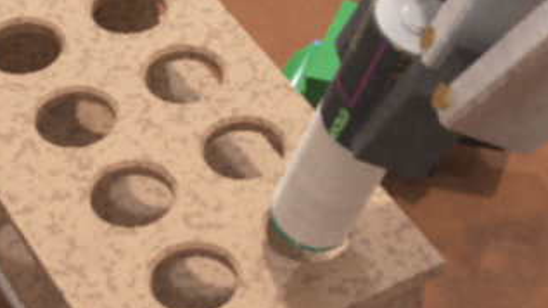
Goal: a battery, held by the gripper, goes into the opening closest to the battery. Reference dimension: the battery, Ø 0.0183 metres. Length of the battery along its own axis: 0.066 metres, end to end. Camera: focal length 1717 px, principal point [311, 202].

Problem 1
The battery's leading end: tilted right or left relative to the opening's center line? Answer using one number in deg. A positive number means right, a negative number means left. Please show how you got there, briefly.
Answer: Leading end at [309, 217]
50 mm back along its center line: [389, 71]
If it were straight, that would be at [314, 42]
The difference has a component of 76.0 px right
At about 5.18 px/mm, that's 76.0 / 5.18 = 14.7 mm
Its tail end leans asin(14.7 / 50) = 17° that way, so its leading end points left
=> -17
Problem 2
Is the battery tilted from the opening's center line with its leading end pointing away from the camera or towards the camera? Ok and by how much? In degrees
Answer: 6 degrees away
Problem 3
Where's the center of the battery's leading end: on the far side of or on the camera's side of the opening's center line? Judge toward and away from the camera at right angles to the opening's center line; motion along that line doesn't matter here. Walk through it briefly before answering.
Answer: Leading end at [309, 217], opening at [308, 227]
Gap along the axis ≈ 6.5 mm
Pushed straight in, it lands at [309, 237]
Its miss has a component of 10.4 px towards the camera
Scale that way ≈ 3.4 px/mm
Offset = 10.4 / 3.4 = 3.1 mm
=> camera's side
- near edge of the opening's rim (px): [307, 259]
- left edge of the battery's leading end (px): [269, 209]
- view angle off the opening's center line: 42 degrees
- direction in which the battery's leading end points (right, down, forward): [-0.31, 0.57, 0.76]
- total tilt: 18 degrees
